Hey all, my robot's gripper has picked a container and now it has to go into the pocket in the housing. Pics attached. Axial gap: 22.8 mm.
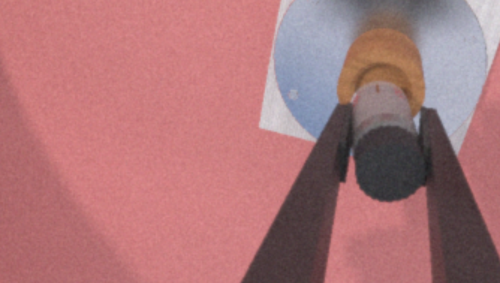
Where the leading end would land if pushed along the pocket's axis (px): (380, 84)
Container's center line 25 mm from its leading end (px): (383, 134)
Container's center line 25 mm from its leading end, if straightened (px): (376, 134)
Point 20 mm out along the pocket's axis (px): (379, 110)
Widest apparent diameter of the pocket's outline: 54 px
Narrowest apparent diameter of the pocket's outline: 49 px
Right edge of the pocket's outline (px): (407, 94)
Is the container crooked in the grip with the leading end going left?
Yes
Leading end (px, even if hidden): (378, 105)
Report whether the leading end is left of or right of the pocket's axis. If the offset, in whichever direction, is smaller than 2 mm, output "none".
none
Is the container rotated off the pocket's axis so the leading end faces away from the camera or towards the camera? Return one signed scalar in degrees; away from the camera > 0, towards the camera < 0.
1
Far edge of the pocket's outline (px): (378, 115)
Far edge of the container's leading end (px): (376, 126)
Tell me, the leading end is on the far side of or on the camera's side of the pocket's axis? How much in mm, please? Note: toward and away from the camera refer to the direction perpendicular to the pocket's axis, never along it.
4 mm to the camera's side
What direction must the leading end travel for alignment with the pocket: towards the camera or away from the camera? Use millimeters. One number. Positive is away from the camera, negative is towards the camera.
4
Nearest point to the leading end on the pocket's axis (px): (379, 113)
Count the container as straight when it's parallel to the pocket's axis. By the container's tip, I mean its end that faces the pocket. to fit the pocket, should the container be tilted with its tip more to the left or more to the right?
right
